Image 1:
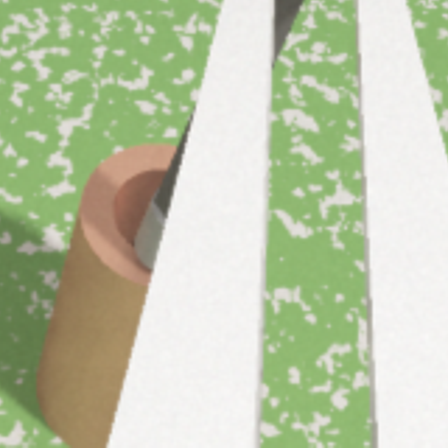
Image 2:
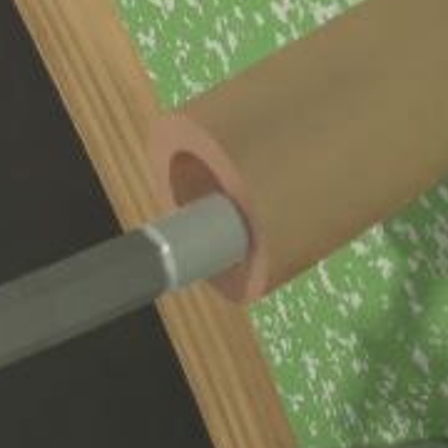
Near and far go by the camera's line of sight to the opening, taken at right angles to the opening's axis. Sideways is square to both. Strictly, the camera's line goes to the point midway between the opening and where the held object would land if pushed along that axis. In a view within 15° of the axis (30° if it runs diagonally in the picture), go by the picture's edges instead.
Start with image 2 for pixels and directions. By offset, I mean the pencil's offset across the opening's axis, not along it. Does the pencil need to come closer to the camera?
No.
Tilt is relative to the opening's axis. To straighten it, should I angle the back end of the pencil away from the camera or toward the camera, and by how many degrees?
Away from the camera, 2.5 degrees
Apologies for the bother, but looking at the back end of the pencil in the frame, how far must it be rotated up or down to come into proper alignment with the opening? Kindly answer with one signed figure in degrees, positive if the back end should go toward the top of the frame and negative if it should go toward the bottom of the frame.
-4.0°
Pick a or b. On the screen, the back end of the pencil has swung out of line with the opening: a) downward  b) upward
b
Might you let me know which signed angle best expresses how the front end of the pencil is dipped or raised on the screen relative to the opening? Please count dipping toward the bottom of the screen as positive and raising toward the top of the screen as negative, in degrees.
+4.0°
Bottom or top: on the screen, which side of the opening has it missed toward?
bottom
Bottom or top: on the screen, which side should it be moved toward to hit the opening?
top
